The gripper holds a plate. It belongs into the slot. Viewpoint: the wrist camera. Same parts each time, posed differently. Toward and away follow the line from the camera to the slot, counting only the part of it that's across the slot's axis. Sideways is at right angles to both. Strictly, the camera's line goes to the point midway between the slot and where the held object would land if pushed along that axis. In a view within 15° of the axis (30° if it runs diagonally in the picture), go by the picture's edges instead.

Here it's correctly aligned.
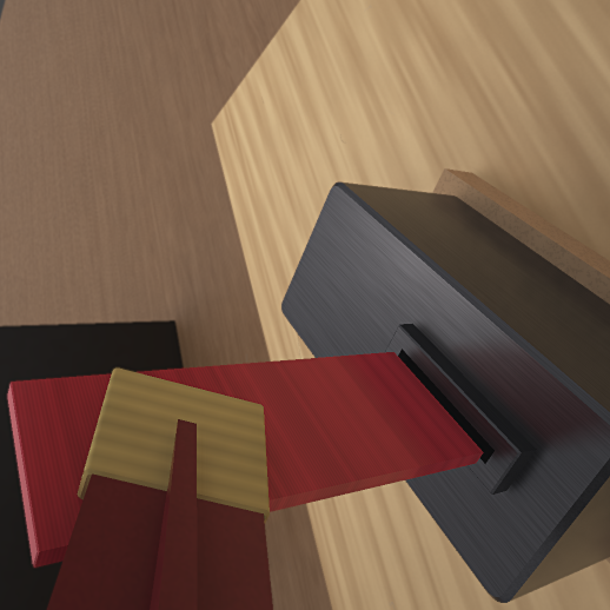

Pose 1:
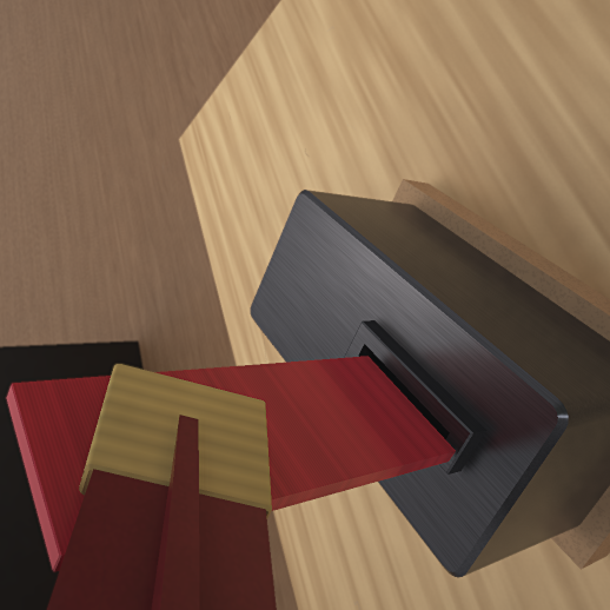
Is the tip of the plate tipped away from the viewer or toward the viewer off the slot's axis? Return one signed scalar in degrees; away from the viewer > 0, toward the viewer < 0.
4
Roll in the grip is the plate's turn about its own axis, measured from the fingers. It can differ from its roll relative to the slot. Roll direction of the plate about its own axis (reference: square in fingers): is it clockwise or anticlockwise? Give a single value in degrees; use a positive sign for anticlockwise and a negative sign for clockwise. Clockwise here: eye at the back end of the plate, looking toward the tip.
0
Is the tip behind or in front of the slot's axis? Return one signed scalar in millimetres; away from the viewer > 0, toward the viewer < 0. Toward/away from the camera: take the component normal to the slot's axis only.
-2.8
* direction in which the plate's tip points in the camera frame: [0.78, 0.13, 0.61]
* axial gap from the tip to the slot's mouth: 2.4 mm

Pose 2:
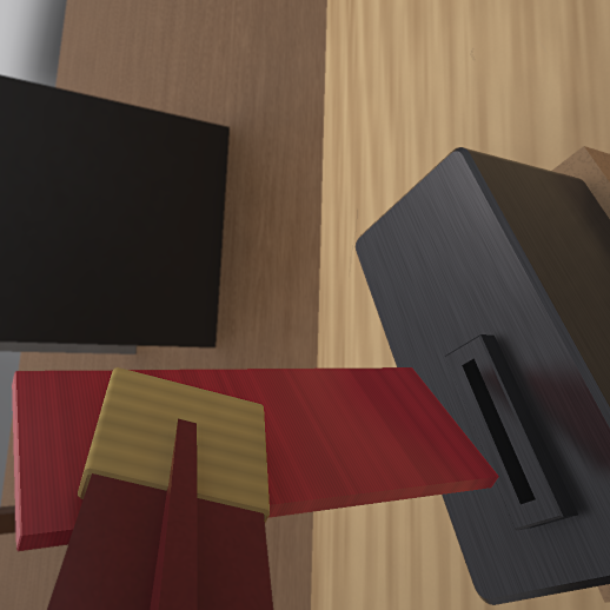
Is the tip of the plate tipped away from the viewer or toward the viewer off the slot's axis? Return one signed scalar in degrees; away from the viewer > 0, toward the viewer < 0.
-3
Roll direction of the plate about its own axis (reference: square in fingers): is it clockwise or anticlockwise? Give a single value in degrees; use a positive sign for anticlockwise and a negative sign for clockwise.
0
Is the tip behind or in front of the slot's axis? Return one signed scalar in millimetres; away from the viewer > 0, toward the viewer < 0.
1.6
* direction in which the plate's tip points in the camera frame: [0.89, 0.13, 0.43]
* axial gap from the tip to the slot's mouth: 12.0 mm
